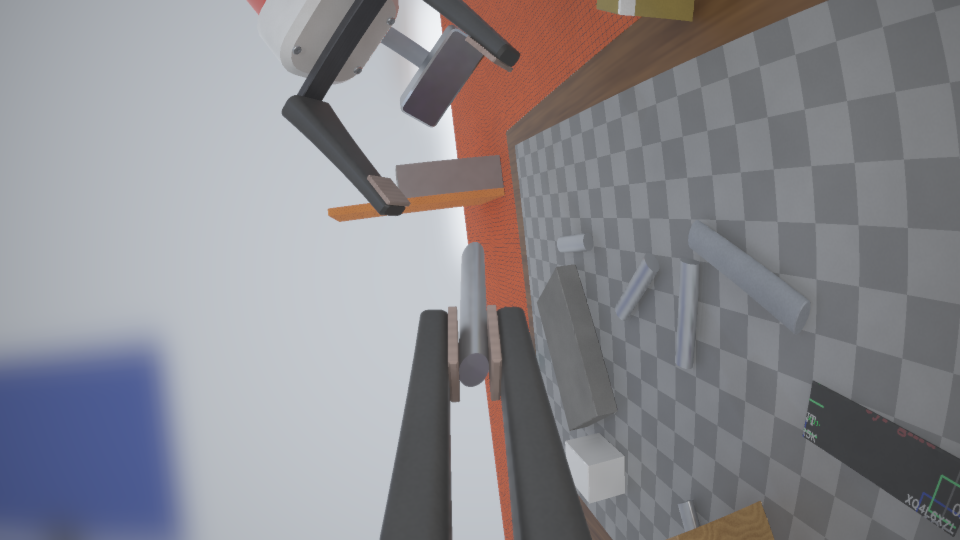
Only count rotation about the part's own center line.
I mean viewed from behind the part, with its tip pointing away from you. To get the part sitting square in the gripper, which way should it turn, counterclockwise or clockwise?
Counterclockwise

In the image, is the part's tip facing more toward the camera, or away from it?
Away
